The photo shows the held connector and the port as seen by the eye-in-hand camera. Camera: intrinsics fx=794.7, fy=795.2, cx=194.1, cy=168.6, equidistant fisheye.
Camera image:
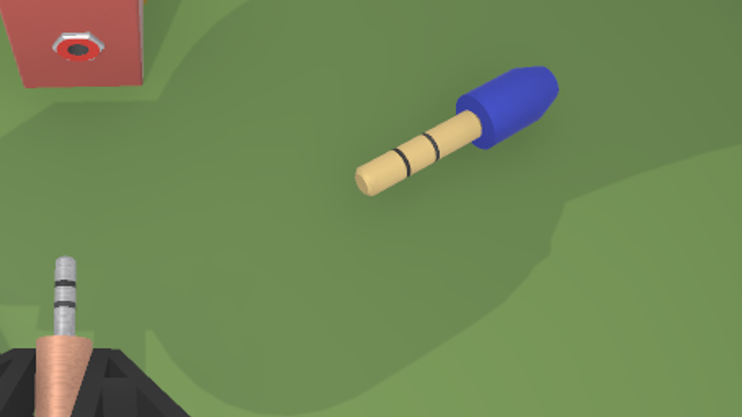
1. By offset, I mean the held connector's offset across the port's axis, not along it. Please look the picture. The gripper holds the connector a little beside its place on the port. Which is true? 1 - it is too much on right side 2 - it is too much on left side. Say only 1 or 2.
2
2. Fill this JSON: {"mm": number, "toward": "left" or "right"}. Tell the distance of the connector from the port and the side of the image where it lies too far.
{"mm": 0.7, "toward": "left"}
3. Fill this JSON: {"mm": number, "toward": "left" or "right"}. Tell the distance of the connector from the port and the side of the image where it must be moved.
{"mm": 0.7, "toward": "right"}
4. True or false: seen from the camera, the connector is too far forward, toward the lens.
True
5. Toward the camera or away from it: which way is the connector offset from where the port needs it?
Toward
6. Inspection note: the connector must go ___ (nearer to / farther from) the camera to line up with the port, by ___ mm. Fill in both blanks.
Farther from, 3.7 mm
